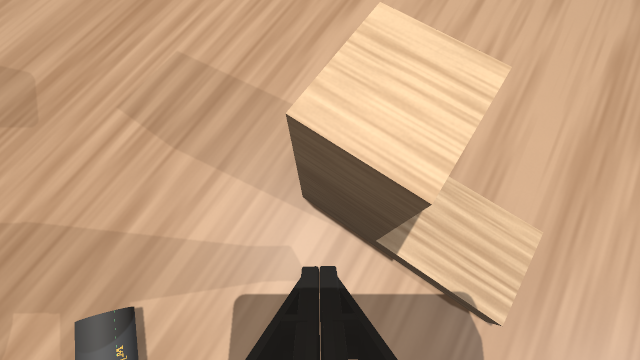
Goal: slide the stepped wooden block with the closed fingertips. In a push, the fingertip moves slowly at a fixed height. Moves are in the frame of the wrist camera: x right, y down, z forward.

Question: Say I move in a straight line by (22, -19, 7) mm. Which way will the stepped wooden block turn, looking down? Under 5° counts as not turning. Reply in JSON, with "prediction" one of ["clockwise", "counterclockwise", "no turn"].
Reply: {"prediction": "counterclockwise"}

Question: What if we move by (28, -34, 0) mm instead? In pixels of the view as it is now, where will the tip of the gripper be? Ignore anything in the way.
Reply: (401, 179)
